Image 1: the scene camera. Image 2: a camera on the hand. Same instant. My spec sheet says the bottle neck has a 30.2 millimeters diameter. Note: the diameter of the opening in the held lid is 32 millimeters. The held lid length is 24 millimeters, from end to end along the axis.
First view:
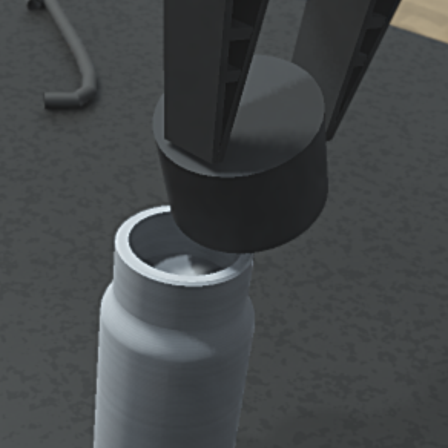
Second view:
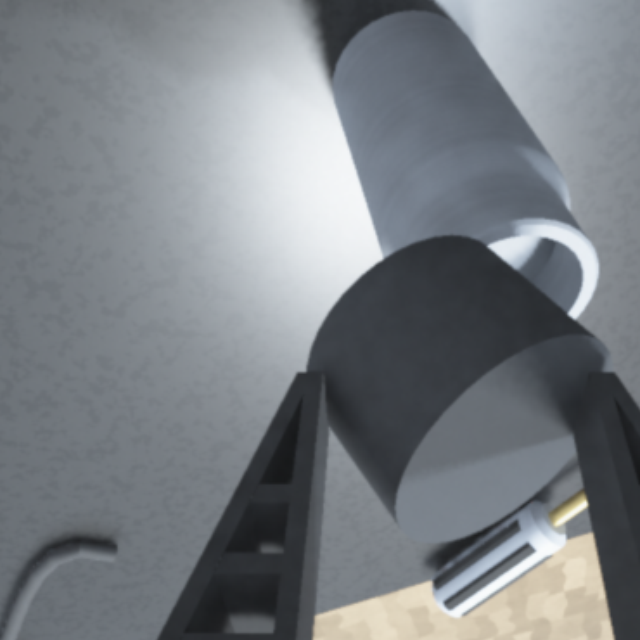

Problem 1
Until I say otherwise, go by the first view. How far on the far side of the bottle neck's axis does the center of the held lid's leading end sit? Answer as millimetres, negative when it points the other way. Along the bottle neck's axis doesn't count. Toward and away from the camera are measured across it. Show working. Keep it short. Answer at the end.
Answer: The first view: leading end at (247, 192), bottle neck at (185, 242)
The second view: leading end at (410, 335), bottle neck at (510, 297)
Let g be the gap along the axis, d the offset away from the first view's camera, and s the offset to the right in the first view
s ≈ 12.2 mm
In the first view it looks 12.0 mm out along the axis: 0.83 g + 0.56 d - 0.02 s = 12.0
In the second view it looks -15.7 mm across the axis (right is positive): -0.97 d - 0.25 s = -15.7
Solving: g = 6.0 mm, d = 13.0 mm
Final answer: 13.0

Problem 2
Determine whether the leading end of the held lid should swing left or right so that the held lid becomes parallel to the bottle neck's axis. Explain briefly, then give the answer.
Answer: Leading end at (247, 192)
20 mm back along its center line: (239, 126)
If it were straight, that would be at (259, 110)
The difference has a component of 18.9 px left
At about 4.85 px/mm, that's 18.9 / 4.85 = 3.9 mm
Its rear end leans asin(3.9 / 20) = 11° that way, so its leading end points right
Final answer: left

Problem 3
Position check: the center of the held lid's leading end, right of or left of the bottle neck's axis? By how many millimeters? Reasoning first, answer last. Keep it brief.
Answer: Leading end at (247, 192), bottle neck at (185, 242)
Gap along the axis ≈ 6.0 mm
Pushed straight on, it lands at (244, 216)
Its miss has a component of 55.6 px right
Scale that way ≈ 4.56 px/mm
Offset = 55.6 / 4.56 = 12.2 mm
Final answer: 12.2 mm right

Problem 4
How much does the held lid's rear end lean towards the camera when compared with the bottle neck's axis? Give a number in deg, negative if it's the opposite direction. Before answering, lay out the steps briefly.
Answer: If it were straight, the held lid would be seen about 59° from end-on
It's seen about 43° from end-on
Its rear end leans 59 - 43 = 16° closer to the camera, so its leading end points farther from the camera
Final answer: 16

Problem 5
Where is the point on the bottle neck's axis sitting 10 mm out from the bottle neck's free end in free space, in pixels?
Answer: (189, 202)

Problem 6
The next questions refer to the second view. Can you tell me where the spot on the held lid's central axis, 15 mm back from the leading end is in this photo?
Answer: (470, 400)

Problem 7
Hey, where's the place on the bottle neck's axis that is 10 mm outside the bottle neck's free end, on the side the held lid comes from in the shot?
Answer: (531, 341)

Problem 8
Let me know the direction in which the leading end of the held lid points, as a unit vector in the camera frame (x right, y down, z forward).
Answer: [-0.53, -0.54, 0.65]

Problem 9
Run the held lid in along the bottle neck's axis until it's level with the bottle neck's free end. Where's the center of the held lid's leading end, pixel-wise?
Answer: (401, 307)

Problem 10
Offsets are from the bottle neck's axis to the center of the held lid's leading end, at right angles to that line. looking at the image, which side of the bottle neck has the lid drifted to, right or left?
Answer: left

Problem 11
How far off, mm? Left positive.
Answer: 16.4 mm
